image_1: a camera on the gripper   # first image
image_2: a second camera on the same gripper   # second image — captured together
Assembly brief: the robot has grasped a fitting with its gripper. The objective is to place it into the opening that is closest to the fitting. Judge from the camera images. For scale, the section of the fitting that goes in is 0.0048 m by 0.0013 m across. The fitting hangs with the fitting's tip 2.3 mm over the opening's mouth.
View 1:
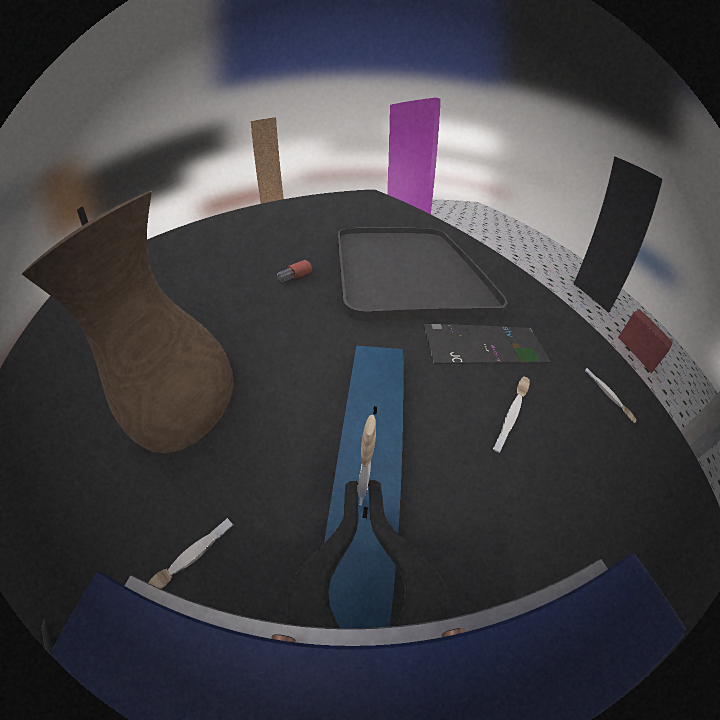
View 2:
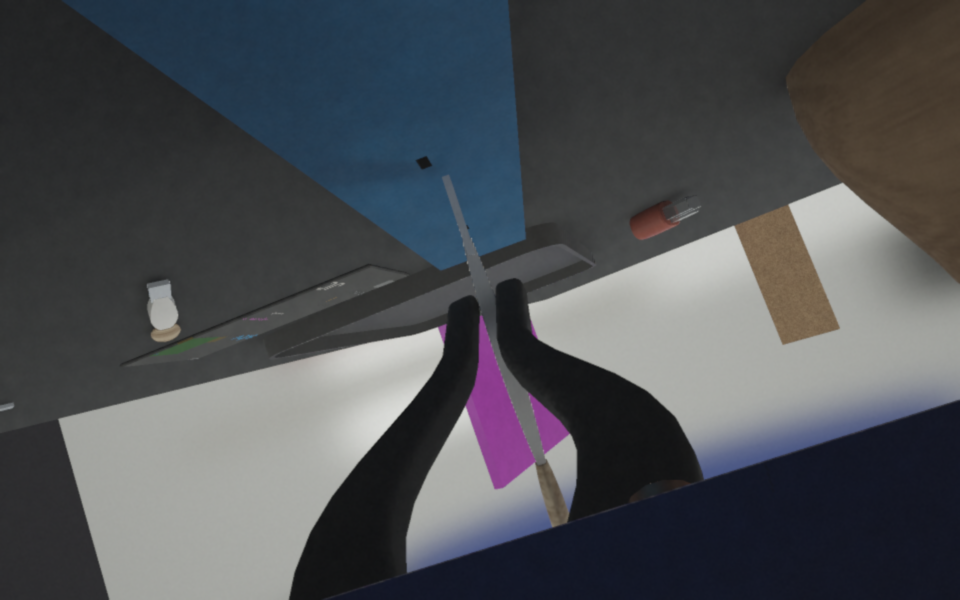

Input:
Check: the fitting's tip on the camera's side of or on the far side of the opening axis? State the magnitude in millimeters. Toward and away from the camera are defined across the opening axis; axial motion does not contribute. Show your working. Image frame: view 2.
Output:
Tip at (446, 179), opening at (424, 163)
Gap along the axis ≈ 2.3 mm
Pushed straight in, it lands at (442, 167)
Its miss has a component of 10.0 px away from the camera
Scale that way ≈ 1.99 px/mm
Offset = 10.0 / 1.99 = 5.0 mm
Answer: Far side, 5.0 mm

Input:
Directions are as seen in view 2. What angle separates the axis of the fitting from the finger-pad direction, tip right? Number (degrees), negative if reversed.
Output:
3

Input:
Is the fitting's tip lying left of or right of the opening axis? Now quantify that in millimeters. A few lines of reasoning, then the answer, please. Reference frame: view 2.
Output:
Tip at (446, 179), opening at (424, 163)
Gap along the axis ≈ 2.3 mm
Pushed straight in, it lands at (442, 167)
Its miss has a component of 15.4 px right
Scale that way ≈ 5.85 px/mm
Offset = 15.4 / 5.85 = 2.6 mm
Answer: Right, 2.6 mm

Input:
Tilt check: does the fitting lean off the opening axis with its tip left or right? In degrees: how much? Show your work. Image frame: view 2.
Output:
Tip at (446, 179)
50 mm back along its center line: (538, 455)
If it were straight, that would be at (545, 454)
The difference has a component of 6.8 px left
At about 5.96 px/mm, that's 6.8 / 5.96 = 1.1 mm
Its back end leans asin(1.1 / 50) = 1° that way, so its tip points right
Answer: Right, 1°
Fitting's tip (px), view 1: (361, 500)
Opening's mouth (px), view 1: (365, 512)
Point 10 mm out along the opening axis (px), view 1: (365, 508)
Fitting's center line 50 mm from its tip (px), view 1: (366, 460)
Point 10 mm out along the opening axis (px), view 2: (444, 218)
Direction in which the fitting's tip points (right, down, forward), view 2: [-0.32, -0.95, 0.07]
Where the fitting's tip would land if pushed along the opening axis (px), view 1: (361, 501)

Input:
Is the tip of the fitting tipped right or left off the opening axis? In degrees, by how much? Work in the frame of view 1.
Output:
Left, 1°

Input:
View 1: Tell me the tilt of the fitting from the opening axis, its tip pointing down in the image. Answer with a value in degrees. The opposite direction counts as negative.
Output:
1

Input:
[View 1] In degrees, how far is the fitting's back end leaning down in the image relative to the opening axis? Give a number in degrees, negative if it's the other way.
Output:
-1
